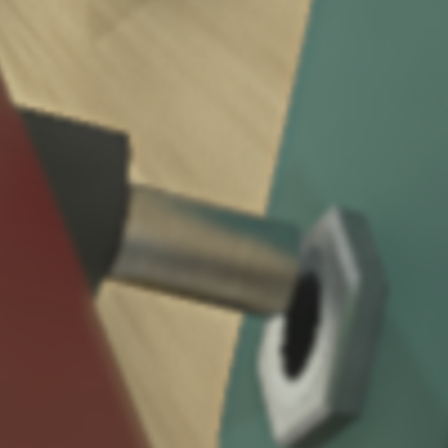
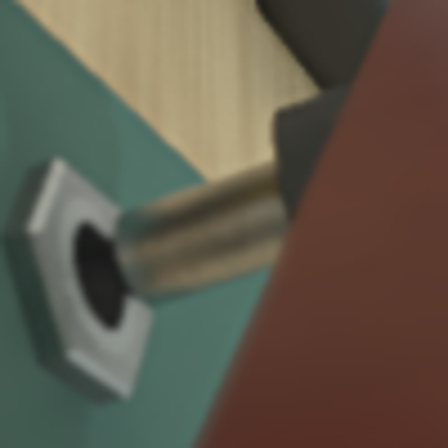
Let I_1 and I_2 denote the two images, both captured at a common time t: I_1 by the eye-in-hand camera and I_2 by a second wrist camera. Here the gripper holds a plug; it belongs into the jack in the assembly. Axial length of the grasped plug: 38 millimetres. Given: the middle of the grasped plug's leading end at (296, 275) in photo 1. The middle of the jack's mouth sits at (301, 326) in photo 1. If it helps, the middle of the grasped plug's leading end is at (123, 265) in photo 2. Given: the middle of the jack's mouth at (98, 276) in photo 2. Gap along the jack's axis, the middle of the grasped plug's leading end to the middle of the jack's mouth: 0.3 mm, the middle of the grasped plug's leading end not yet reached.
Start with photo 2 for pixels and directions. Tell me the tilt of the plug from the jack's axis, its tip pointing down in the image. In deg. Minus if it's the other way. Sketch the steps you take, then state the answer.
Tip at (123, 265)
10 mm back along its center line: (293, 206)
If it were straight, that would be at (292, 213)
The difference has a component of 6.4 px up in the image
At about 18.61 px/mm, that's 6.4 / 18.61 = 0.3 mm
Its tail end leans asin(0.3 / 10) = 2° that way, so its tip points down in the image
=> 2

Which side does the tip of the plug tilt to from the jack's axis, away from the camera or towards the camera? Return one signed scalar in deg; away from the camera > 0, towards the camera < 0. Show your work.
If it were straight, the plug would be seen about 68° from end-on
It's seen about 71° from end-on
Its tail end leans 71 - 68 = 3° away from the camera, so its tip points towards the camera
=> -3

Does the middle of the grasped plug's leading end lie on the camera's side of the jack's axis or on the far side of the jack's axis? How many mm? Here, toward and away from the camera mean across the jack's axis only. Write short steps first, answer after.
Photo 2: tip at (123, 265), jack at (98, 276)
Photo 1: tip at (296, 275), jack at (301, 326)
Let g be the gap along the axis, d the offset away from photo 2's camera, and s the offset downward in photo 2
s ≈ -0.2 mm
In photo 2 it looks 1.4 mm out along the axis: 0.92 g + 0.39 d = 1.4
In photo 1 it looks -2.6 mm across the axis (down is positive): -0.91 d - 0.41 s = -2.6
Solving: g = 0.3 mm, d = 2.9 mm
=> 2.9 mm to the far side

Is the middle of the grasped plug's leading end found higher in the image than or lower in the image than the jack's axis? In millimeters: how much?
0.2 mm higher
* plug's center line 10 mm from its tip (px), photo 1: (118, 230)
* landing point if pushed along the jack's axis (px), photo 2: (118, 266)
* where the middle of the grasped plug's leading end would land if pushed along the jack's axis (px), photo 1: (301, 276)
